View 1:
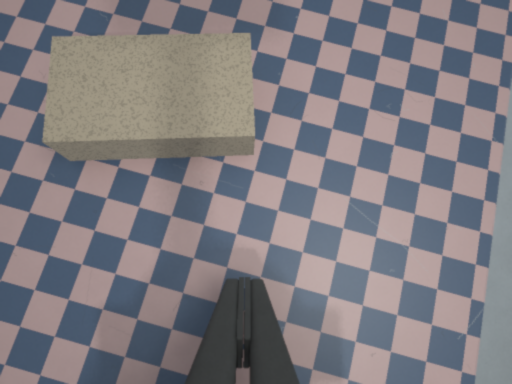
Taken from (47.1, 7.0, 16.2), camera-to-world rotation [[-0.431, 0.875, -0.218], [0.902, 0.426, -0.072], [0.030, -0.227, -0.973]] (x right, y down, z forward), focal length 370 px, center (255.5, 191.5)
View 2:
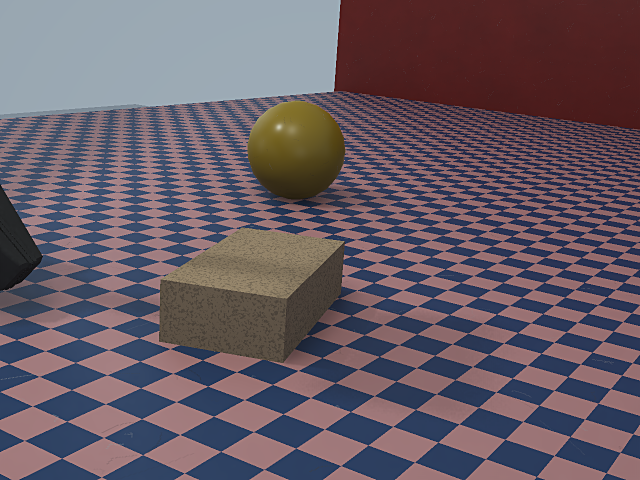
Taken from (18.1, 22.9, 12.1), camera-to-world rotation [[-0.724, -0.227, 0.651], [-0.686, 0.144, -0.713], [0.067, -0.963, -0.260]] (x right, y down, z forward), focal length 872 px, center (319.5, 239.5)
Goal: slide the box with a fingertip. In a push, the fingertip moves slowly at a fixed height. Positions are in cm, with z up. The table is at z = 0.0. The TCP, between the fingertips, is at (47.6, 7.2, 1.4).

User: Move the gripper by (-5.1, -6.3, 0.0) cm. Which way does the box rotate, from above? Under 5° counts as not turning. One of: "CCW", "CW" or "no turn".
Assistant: no turn

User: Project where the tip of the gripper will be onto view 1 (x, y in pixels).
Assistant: (164, 115)

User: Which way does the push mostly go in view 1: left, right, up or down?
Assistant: up

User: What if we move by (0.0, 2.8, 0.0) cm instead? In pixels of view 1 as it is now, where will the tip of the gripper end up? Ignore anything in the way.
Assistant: (311, 324)
